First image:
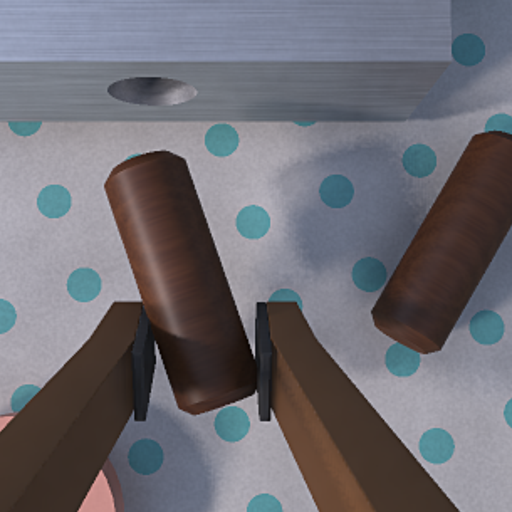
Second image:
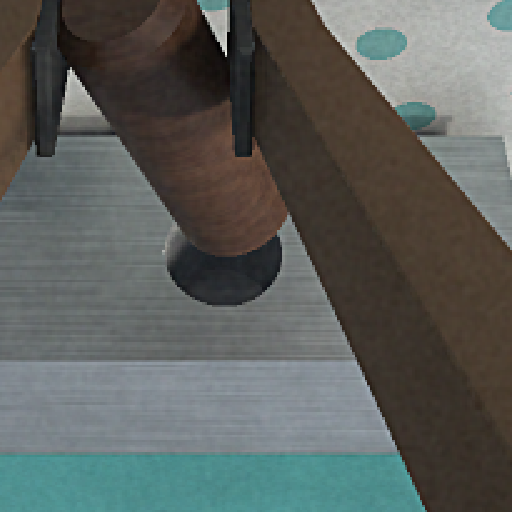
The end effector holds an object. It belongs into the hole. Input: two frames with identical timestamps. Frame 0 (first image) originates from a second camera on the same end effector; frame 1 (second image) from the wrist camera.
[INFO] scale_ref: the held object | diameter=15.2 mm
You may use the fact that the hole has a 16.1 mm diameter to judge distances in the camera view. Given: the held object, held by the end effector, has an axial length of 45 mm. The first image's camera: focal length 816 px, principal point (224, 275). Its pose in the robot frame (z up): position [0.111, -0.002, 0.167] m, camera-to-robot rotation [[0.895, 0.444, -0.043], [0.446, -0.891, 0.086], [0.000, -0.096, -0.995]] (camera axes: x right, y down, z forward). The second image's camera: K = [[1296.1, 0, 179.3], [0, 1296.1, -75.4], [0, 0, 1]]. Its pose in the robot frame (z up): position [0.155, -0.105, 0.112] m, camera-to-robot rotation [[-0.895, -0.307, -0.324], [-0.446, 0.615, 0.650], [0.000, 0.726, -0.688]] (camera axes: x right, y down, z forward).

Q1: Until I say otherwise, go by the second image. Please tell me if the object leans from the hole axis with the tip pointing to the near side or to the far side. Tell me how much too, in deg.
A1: far side, 2°
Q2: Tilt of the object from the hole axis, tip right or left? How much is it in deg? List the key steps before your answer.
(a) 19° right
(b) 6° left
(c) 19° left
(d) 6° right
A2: Tip at (239, 208)
30 mm back along its center line: (160, 76)
If it were straight, that would be at (248, 65)
The difference has a component of 87.6 px left
At about 8.99 px/mm, that's 87.6 / 8.99 = 9.7 mm
Its rear end leans asin(9.7 / 30) = 19° that way, so its tip points right
Final answer: a
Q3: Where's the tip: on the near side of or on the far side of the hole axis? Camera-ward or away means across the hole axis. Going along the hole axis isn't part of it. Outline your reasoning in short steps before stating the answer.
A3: The second image: tip at (239, 208), hole at (223, 251)
The first image: tip at (141, 163), hole at (152, 92)
Let g be the gap along the axis, d the offset away from the second image's camera, and s the offset to the right in the second image
s ≈ 1.8 mm
In the second image it looks 5.4 mm out along the axis: 0.49 g + 0.87 d - 0.01 s = 5.4
In the first image it looks 12.4 mm out along the axis: 0.95 g + 0.31 d = 12.4
Solving: g = 13.5 mm, d = -1.4 mm
Final answer: near side
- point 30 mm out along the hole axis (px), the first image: (150, 257)
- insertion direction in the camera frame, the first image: [0.00, -1.00, 0.10]
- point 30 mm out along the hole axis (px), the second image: (229, 124)
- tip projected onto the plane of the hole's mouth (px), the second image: (235, 261)
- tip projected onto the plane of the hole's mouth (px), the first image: (142, 89)
